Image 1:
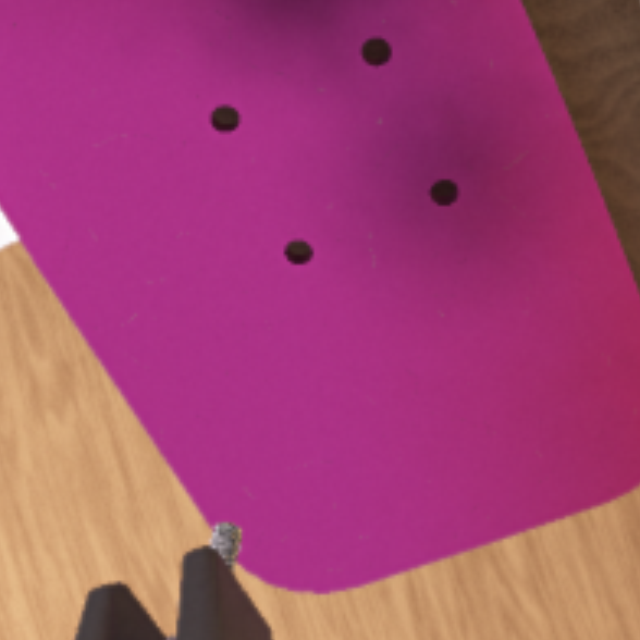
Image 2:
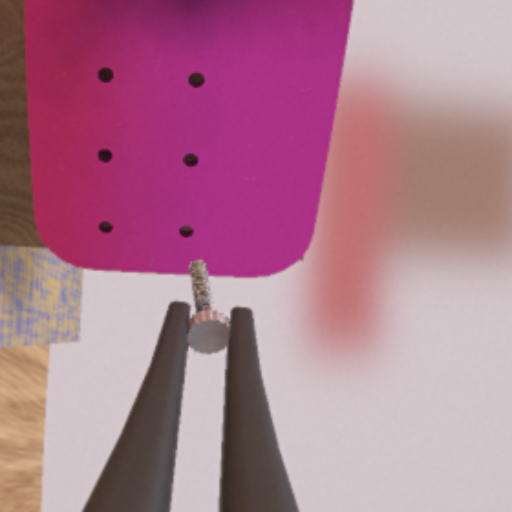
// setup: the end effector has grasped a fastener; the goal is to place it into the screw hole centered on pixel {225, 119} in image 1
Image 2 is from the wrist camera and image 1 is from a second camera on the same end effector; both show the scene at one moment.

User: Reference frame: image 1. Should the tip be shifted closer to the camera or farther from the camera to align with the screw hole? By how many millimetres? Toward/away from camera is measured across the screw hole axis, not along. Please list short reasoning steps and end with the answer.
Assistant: Image 1: tip at (228, 532), screw hole at (225, 119)
Image 2: tip at (197, 266), screw hole at (190, 160)
Let g be the gap along the axis, d the offset away from image 1's camera, and s the offset to the right in image 1
s ≈ 9.8 mm
In image 1 it looks 39.2 mm out along the axis: 0.37 g + 0.93 d - 0.07 s = 39.2
In image 2 it looks 18.5 mm out along the axis: 0.47 g - 0.68 d - 0.56 s = 18.5
Solving: g = 71.8 mm, d = 14.3 mm
So: closer, 14.3 mm
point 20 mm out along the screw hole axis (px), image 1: (210, 174)
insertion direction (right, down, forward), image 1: [0.07, -0.57, 0.82]
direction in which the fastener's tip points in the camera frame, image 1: [0.14, -0.62, 0.77]
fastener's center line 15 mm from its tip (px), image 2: (206, 321)
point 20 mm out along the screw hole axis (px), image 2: (189, 197)
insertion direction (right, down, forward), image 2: [-0.07, -0.55, 0.83]
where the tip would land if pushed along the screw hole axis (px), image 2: (198, 102)
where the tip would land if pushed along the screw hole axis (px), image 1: (273, 220)
